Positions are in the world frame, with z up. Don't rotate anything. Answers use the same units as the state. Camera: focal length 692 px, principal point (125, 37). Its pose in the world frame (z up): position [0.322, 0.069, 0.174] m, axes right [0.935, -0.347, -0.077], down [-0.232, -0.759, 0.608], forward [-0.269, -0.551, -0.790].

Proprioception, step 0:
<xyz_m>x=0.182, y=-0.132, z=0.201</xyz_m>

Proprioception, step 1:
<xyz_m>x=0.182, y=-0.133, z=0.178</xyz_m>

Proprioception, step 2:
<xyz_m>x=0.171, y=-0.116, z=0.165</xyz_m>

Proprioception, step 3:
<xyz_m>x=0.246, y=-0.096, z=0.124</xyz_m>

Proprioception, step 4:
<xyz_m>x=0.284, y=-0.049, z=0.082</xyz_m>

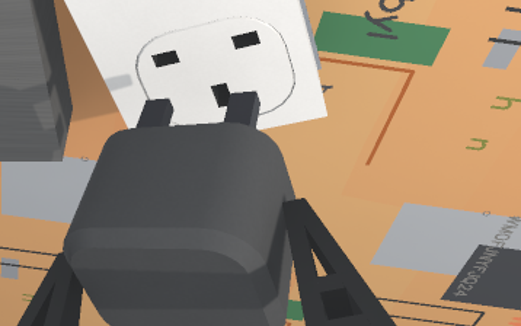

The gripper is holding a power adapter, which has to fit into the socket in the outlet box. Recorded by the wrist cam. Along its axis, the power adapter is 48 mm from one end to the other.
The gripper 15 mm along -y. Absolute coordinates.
x=0.284, y=-0.064, z=0.082
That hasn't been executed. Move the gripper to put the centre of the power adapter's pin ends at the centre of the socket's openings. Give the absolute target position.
x=0.285, y=-0.049, z=0.062
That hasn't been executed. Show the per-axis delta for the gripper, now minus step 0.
x=0.102, y=0.083, z=-0.119
